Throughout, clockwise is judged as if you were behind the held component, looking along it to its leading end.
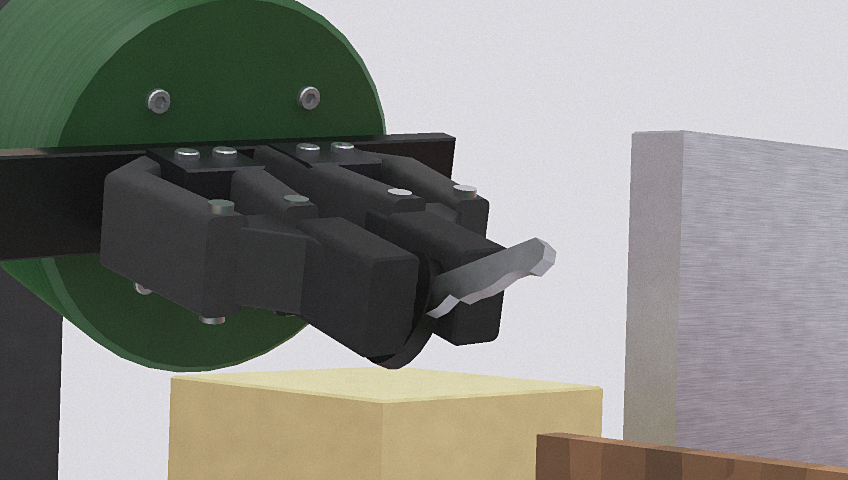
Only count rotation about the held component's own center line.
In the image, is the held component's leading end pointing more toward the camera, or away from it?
Toward
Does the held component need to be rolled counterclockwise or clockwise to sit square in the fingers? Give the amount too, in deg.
Clockwise, 26°
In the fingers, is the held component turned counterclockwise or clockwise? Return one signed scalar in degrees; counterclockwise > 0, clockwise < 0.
26
